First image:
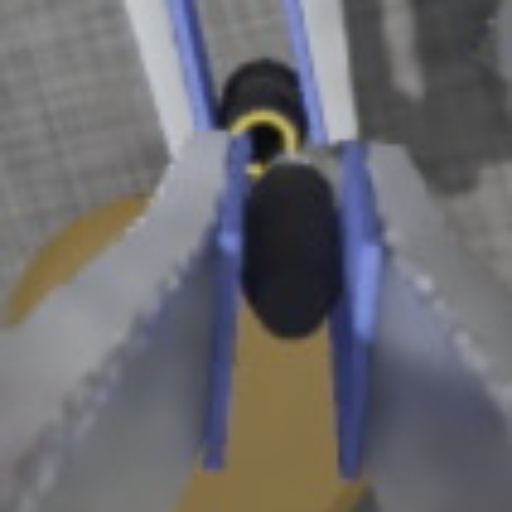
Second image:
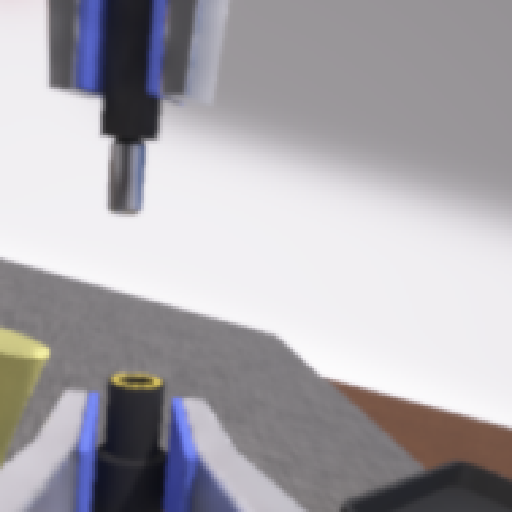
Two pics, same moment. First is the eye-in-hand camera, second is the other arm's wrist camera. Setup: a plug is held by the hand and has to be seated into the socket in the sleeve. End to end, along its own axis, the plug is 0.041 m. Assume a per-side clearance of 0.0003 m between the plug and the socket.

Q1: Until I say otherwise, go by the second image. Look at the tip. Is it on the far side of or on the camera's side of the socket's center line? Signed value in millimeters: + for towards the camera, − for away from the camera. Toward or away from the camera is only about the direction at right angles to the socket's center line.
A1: 2.1
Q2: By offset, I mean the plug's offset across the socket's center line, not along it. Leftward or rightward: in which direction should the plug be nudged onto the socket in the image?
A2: Rightward
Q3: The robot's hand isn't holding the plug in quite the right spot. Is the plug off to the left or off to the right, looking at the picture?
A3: It's off to the left.
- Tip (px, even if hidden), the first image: (290,175)
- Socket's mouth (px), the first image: (262,144)
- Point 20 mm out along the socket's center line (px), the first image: (260,185)
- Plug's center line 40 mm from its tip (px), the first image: (292,303)
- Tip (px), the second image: (123,214)
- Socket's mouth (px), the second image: (136,380)
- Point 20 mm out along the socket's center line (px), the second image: (145,257)
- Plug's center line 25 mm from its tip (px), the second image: (135,36)
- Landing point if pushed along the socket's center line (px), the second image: (112,382)
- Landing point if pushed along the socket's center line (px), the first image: (289,121)
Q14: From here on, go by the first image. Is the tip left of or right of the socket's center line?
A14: Right
